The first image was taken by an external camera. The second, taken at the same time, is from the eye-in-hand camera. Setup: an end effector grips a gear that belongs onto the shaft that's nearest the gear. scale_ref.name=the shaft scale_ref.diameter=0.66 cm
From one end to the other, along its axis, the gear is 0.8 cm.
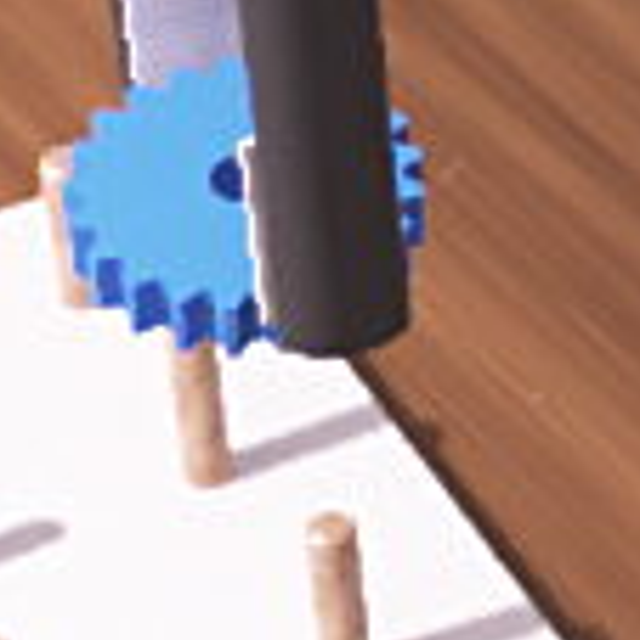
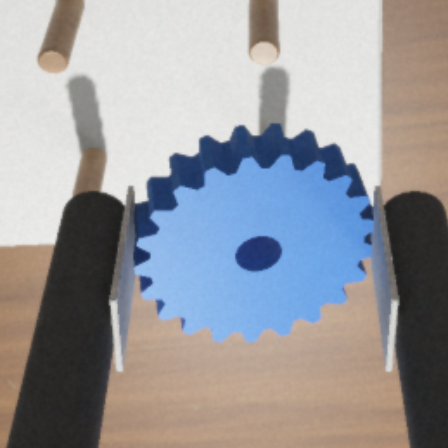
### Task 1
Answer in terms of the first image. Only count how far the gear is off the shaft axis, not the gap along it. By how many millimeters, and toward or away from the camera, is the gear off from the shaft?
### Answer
1 mm away from the camera.
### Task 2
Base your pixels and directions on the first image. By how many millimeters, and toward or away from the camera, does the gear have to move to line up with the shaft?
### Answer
1 mm toward the camera.
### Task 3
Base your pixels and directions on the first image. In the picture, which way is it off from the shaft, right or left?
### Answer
left
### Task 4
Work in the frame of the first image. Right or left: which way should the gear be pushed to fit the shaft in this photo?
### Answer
It should be pushed to the right.
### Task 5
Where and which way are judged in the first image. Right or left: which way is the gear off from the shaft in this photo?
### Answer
It's off to the left.
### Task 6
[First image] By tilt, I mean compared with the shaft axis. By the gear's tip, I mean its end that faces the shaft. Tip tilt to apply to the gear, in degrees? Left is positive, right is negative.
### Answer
-2°
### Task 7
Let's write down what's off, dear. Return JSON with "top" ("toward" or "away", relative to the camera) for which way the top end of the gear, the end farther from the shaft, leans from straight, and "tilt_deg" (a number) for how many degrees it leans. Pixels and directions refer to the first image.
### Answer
{"top": "toward", "tilt_deg": 9}
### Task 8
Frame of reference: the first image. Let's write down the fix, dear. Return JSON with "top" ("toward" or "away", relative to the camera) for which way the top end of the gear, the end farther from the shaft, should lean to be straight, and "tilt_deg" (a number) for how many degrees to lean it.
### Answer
{"top": "away", "tilt_deg": 9}
